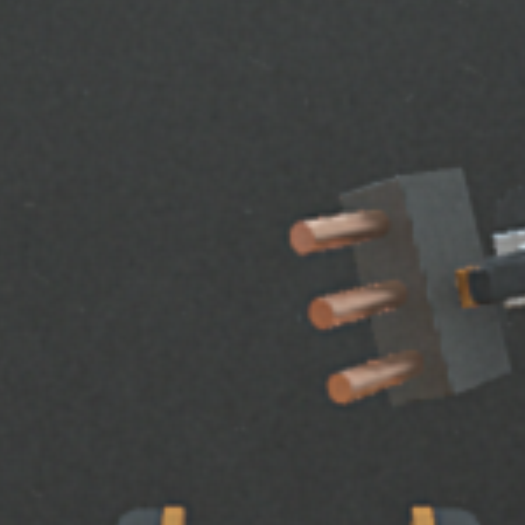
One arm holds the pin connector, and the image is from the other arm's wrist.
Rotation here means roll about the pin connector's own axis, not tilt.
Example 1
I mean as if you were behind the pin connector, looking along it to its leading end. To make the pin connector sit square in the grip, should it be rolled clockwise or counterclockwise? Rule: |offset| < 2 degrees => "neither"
Counterclockwise

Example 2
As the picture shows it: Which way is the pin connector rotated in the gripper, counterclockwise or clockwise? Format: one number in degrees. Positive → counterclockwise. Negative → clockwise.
4

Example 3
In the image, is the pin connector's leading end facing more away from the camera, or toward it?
Toward

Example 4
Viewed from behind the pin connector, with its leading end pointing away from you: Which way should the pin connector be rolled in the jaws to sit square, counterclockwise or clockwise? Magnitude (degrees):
4 degrees counterclockwise
